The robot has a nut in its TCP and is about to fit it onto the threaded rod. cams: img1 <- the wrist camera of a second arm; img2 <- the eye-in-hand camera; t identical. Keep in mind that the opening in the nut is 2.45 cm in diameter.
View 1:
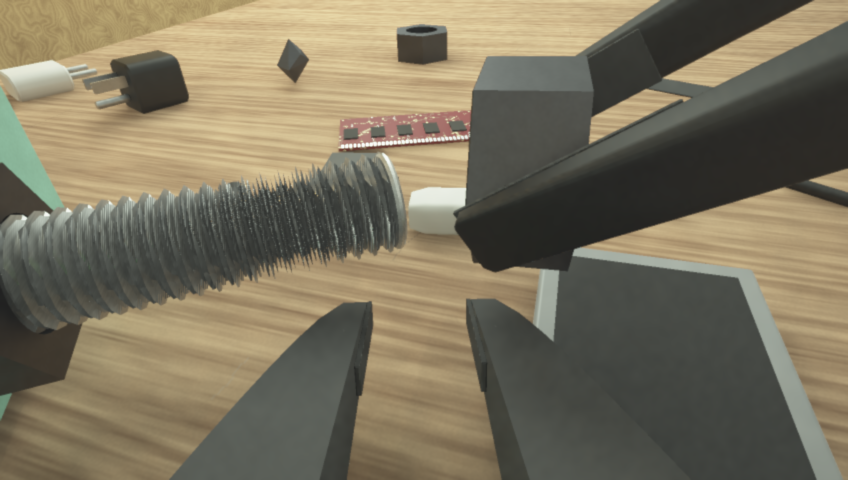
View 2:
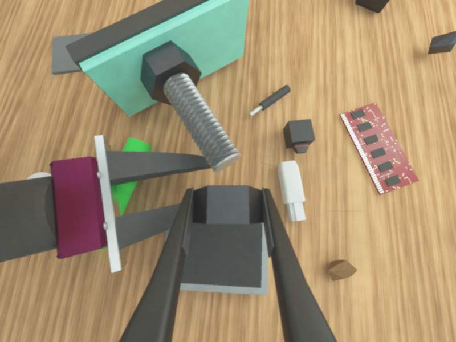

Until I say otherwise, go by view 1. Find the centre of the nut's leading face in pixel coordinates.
[479, 161]
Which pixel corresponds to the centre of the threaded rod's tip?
[393, 200]
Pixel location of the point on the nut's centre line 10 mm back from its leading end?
[526, 163]
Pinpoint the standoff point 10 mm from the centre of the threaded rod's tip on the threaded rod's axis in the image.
[432, 192]
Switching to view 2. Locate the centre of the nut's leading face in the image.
[228, 190]
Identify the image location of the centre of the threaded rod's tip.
[227, 164]
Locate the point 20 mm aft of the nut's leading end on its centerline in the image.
[228, 222]
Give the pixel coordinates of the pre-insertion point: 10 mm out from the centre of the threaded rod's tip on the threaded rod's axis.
[234, 175]
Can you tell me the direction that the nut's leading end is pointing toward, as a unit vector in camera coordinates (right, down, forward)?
[0.00, -0.97, 0.23]
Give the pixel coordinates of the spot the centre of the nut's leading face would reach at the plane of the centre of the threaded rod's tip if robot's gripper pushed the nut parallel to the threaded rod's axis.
[214, 167]
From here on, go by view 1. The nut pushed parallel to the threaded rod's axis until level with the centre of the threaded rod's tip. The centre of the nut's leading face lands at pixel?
[403, 176]
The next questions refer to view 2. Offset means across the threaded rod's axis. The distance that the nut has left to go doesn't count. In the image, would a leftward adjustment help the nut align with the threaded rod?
No
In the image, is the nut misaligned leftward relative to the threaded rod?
Yes
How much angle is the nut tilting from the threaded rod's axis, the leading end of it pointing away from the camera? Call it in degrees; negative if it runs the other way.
5
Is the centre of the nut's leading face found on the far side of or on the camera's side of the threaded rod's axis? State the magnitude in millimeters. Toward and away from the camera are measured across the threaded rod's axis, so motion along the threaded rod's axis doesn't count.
Camera's side, 12.5 mm
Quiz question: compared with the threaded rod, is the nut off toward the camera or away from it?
Toward it
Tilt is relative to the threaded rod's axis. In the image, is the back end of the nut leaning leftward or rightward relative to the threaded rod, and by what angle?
Leftward, 32°
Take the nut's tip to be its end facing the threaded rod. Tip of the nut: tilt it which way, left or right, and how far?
32° to the left
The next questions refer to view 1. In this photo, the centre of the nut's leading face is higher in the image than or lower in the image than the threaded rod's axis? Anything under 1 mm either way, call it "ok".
Higher
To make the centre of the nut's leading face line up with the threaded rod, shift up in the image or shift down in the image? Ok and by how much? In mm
Down, 4.9 mm
